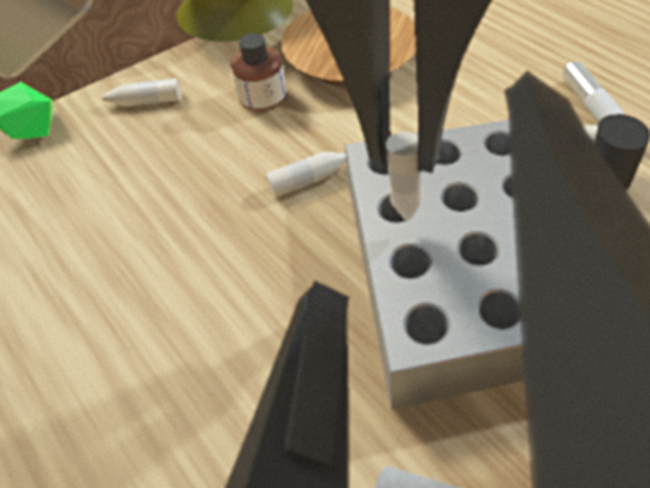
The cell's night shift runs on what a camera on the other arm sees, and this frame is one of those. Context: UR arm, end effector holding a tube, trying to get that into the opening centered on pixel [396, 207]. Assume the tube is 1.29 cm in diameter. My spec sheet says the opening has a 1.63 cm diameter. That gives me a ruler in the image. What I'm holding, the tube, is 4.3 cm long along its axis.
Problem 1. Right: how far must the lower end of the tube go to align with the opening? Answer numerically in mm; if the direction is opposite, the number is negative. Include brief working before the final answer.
Leading end at (407, 217), opening at (396, 207)
Gap along the axis ≈ 8.9 mm
Pushed straight in, it lands at (408, 230)
Its miss has a component of 10.8 px right
Scale that way ≈ 2.29 px/mm
Offset = 10.8 / 2.29 = 4.7 mm
=> -4.7
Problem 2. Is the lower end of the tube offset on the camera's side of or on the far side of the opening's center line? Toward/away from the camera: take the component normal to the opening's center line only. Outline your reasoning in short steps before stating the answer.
Leading end at (407, 217), opening at (396, 207)
Gap along the axis ≈ 8.9 mm
Pushed straight in, it lands at (408, 230)
Its miss has a component of 23.2 px towards the camera
Scale that way ≈ 1.81 px/mm
Offset = 23.2 / 1.81 = 12.8 mm
=> Camera's side
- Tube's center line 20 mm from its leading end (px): (406, 184)
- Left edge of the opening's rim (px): (378, 207)
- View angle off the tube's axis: 40°
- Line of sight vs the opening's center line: 40°
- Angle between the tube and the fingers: 2°
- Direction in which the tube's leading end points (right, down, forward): [0.03, 0.75, 0.66]
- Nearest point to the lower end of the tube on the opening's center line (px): (396, 194)
